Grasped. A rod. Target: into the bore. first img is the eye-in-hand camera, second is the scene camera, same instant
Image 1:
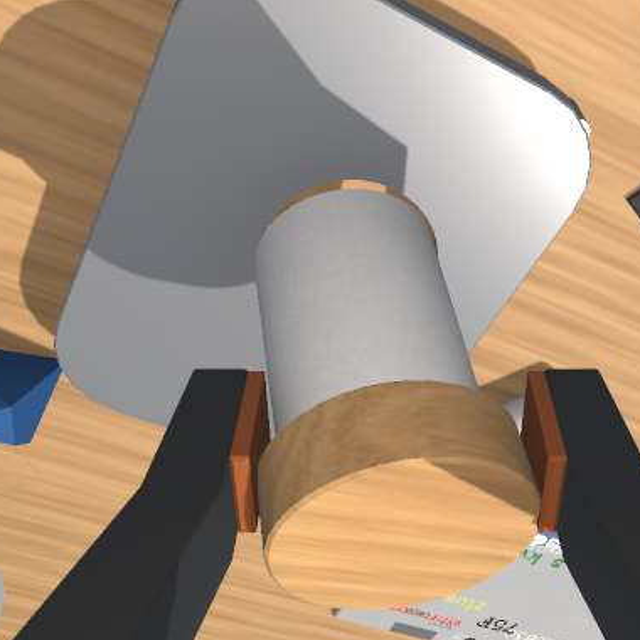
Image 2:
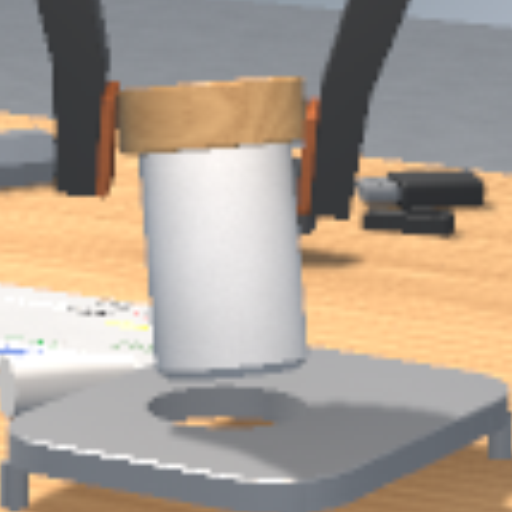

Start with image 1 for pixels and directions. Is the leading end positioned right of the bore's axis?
No

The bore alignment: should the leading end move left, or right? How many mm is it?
1.1 mm right

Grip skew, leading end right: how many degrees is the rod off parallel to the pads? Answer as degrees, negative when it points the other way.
-10

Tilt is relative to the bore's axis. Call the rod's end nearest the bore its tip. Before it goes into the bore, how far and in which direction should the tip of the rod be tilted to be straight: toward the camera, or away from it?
10° away from the camera

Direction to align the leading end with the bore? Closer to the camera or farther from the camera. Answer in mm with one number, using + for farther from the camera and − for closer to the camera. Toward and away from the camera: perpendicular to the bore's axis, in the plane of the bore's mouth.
6.6
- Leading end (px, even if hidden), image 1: (343,254)
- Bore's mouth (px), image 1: (349,260)
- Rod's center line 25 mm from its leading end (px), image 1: (367,367)
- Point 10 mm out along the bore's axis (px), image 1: (352,293)
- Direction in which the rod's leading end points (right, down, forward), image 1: [-0.17, -0.77, 0.61]
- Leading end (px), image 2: (232,372)
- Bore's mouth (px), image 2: (227,406)
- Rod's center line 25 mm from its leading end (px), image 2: (222,241)
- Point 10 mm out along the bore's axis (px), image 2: (228,355)
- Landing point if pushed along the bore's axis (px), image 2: (232,415)
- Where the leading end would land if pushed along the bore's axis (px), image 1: (341,227)

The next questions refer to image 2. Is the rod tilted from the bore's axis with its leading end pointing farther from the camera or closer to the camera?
Closer

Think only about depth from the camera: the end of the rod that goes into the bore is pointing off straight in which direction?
Toward the camera
